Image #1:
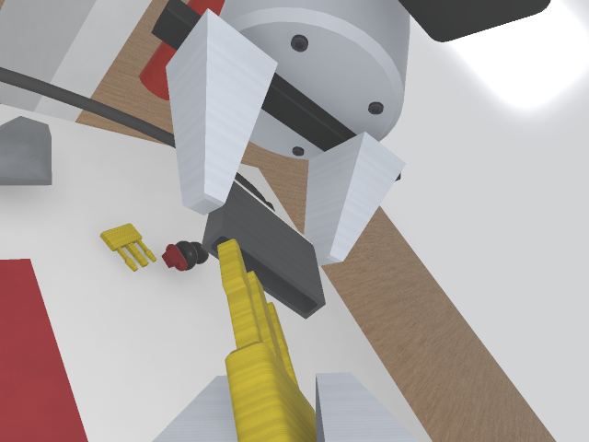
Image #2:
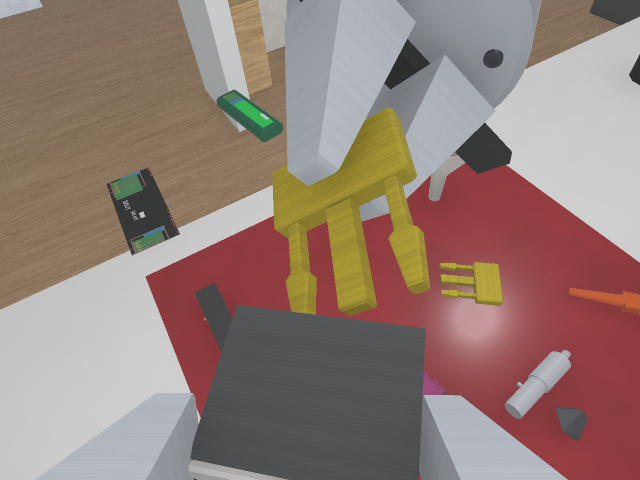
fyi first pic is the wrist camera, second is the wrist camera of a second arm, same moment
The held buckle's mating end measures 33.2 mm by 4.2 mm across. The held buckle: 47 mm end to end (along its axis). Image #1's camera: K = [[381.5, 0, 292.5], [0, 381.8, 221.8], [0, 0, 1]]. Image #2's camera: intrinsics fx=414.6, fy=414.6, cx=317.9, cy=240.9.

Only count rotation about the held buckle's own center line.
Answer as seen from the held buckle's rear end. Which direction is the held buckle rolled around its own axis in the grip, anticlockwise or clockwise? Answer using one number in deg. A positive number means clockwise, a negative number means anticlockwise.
-15

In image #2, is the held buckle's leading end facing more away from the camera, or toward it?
Toward

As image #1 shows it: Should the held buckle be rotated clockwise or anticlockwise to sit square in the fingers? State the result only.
Clockwise
